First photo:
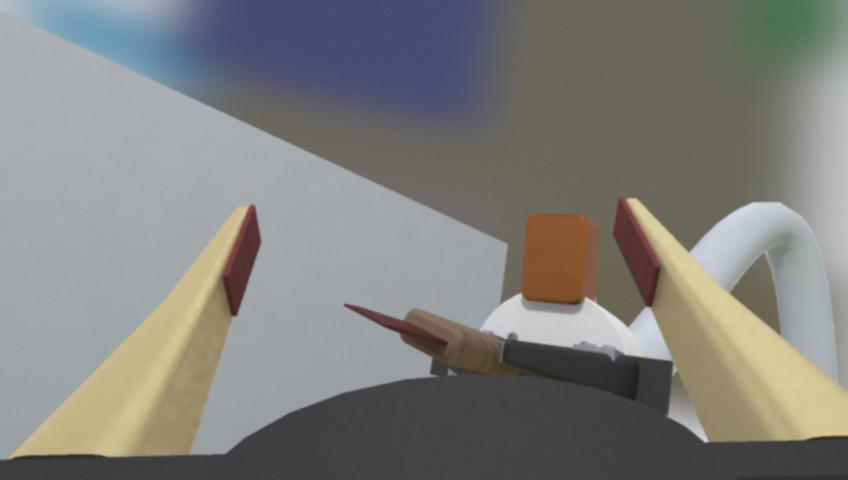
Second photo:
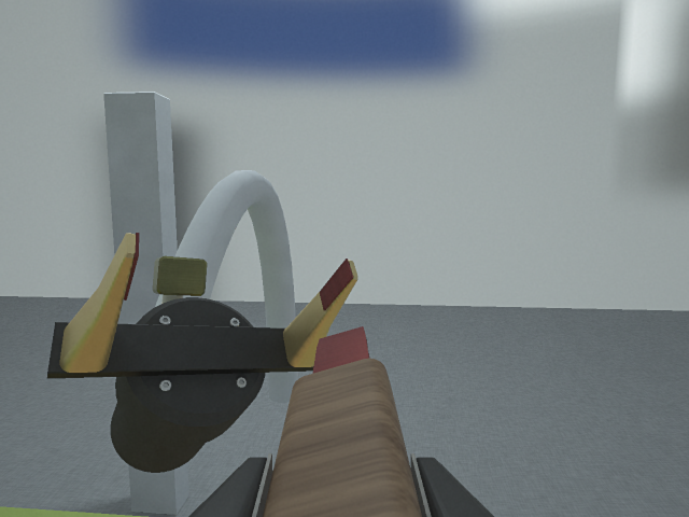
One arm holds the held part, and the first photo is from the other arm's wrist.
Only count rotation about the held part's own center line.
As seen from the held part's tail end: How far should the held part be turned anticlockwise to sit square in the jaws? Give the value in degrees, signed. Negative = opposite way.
-17

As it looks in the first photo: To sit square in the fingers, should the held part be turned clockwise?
no

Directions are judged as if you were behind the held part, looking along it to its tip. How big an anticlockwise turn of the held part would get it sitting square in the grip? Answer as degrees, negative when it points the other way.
-17
